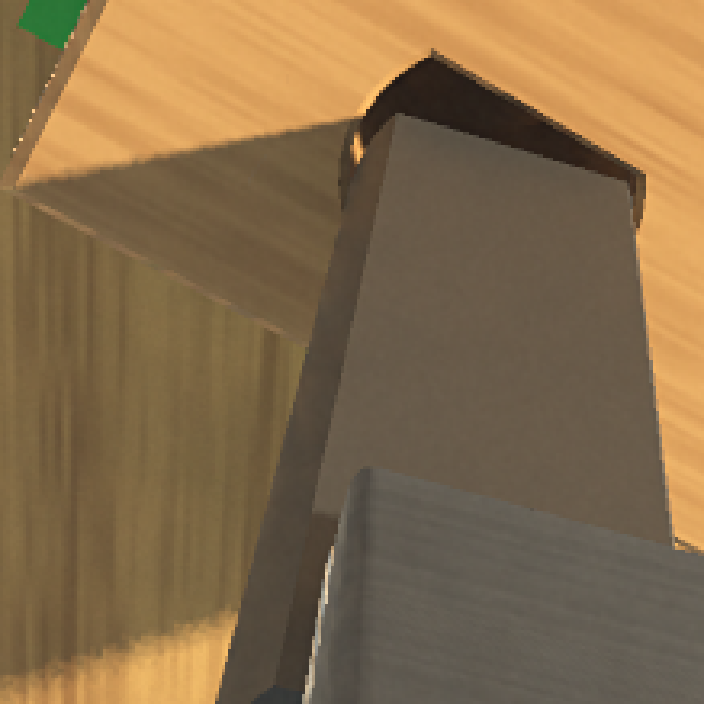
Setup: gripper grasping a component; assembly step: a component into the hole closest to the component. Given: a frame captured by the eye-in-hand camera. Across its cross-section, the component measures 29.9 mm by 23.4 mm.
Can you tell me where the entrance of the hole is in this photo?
(492, 187)

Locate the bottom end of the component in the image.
(489, 225)

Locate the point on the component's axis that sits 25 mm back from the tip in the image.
(484, 304)

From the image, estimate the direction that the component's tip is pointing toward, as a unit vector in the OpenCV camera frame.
[0.00, -0.48, 0.88]

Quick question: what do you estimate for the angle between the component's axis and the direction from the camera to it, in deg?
17

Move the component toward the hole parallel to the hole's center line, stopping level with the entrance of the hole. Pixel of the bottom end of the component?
(490, 212)

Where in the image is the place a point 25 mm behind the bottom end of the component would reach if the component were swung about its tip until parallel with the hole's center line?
(483, 338)

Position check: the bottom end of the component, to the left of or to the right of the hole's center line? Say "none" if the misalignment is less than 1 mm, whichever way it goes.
none

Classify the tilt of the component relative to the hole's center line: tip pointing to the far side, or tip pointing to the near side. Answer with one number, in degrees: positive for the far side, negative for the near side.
8

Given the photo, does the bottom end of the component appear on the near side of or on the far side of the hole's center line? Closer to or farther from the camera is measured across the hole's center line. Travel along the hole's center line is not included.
far side

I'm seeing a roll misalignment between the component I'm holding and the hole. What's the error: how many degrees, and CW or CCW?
14° CCW

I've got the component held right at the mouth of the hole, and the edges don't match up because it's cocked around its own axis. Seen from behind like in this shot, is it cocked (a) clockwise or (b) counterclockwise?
b
